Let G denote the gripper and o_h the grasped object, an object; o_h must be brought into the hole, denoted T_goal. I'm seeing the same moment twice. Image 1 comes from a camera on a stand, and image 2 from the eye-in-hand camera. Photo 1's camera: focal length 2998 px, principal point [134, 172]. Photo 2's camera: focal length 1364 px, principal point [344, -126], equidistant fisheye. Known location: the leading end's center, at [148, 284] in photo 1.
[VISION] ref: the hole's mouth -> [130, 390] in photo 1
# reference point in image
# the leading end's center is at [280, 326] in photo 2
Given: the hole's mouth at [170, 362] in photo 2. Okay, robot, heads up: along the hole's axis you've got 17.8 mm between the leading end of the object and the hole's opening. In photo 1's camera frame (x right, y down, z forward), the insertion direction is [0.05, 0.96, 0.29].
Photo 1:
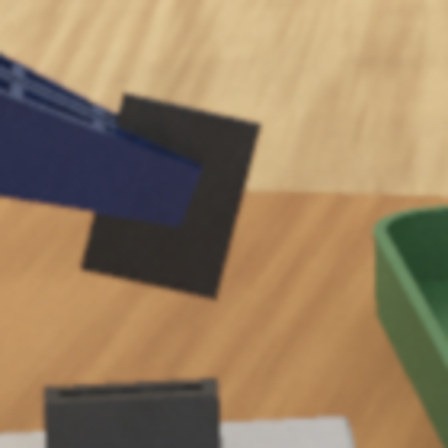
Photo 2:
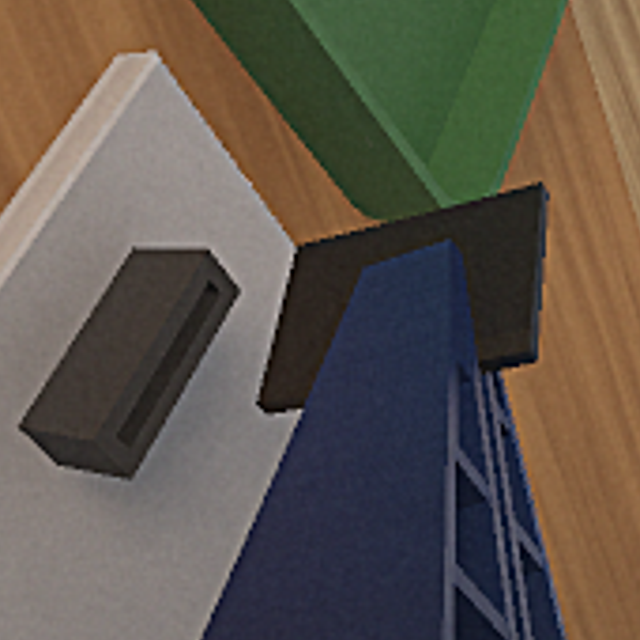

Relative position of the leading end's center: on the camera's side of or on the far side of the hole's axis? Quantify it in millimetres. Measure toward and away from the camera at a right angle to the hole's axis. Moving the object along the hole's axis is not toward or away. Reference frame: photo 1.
4 mm to the far side
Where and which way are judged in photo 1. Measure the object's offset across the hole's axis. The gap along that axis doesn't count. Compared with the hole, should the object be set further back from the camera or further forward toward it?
Further forward
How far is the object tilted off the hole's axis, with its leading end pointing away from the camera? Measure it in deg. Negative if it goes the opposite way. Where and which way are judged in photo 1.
-0.2
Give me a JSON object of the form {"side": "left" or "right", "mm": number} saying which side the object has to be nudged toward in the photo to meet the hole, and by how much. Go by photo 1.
{"side": "left", "mm": 4}
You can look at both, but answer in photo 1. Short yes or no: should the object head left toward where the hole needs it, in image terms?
Yes
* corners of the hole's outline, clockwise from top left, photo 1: [58, 391], [202, 383], [203, 389], [58, 397]
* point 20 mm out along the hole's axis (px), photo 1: [125, 280]
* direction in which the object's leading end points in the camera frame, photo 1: [-0.23, 0.93, 0.27]
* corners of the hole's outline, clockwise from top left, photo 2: [209, 279], [221, 293], [129, 449], [116, 435]
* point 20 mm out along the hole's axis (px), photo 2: [296, 373]
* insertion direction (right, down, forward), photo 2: [-0.80, 0.16, 0.58]
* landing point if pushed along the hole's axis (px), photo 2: [169, 319]
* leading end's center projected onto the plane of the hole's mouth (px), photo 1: [152, 381]
